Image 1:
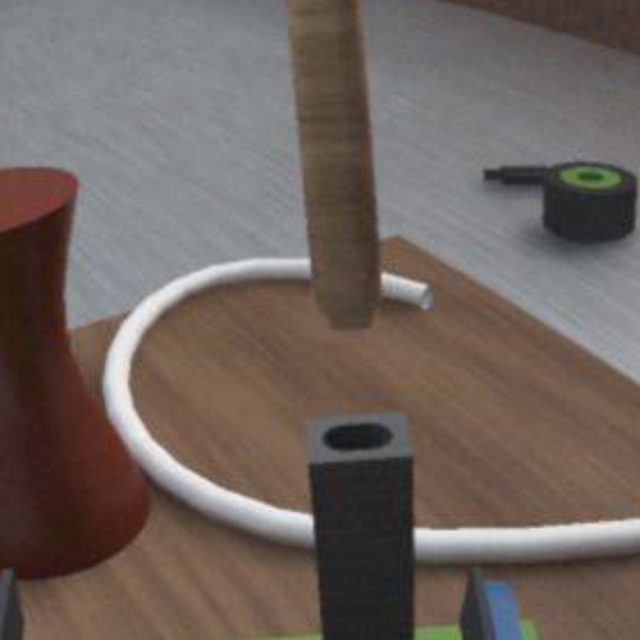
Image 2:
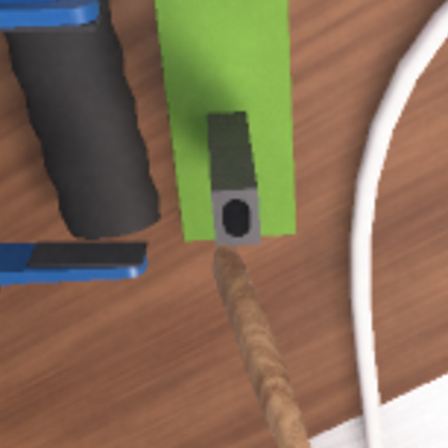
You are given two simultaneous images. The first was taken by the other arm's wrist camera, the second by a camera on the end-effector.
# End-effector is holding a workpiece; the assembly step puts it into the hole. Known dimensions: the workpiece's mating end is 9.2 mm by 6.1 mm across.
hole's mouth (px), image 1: (357, 436)
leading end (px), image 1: (350, 325)
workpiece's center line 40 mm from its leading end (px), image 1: (324, 22)
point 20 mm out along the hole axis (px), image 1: (350, 313)
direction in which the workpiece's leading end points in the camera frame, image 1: [0.11, 0.85, 0.52]
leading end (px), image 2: (222, 255)
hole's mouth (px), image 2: (236, 218)
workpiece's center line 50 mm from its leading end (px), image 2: (265, 369)
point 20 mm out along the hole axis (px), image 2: (240, 254)
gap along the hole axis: 20.2 mm
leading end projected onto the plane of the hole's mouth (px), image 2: (220, 218)
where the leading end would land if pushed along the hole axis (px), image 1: (357, 452)
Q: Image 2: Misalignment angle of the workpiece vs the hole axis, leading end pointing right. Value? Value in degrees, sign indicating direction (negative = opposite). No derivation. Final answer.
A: -8
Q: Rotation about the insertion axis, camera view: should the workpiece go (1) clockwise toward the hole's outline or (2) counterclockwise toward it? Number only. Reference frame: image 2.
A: 2
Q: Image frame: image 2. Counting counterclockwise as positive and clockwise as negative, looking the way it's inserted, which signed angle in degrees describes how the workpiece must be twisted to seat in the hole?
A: 13°
